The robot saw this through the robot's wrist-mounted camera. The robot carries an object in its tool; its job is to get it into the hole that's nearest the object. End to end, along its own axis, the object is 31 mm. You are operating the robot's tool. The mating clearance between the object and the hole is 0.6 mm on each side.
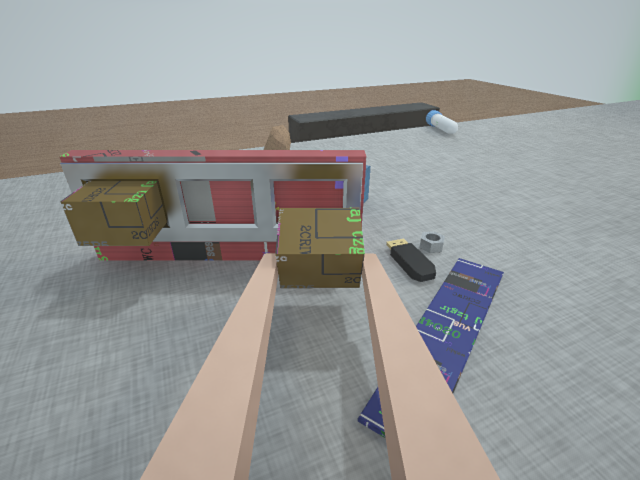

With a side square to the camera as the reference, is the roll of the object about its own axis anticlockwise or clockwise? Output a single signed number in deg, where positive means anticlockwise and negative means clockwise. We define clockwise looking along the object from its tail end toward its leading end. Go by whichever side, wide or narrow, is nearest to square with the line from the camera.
-1

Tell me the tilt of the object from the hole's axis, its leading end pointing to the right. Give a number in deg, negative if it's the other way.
-1

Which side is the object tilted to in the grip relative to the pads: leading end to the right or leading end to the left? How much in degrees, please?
1° left

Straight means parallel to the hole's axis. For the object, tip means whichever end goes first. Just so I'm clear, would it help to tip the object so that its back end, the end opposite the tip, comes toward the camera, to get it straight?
Yes

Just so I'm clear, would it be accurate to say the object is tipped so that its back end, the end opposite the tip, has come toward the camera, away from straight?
No

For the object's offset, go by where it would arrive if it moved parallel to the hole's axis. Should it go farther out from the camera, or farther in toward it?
Farther out from the camera, 1.8 mm.

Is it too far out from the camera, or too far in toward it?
Too far in toward the camera, 1.8 mm.

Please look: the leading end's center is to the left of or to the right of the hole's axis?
right

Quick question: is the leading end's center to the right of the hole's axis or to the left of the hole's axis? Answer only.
right
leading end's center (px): (319, 226)
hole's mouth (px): (308, 204)
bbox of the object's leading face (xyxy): [279, 207, 359, 243]
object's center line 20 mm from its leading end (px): (319, 254)
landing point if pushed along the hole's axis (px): (319, 202)
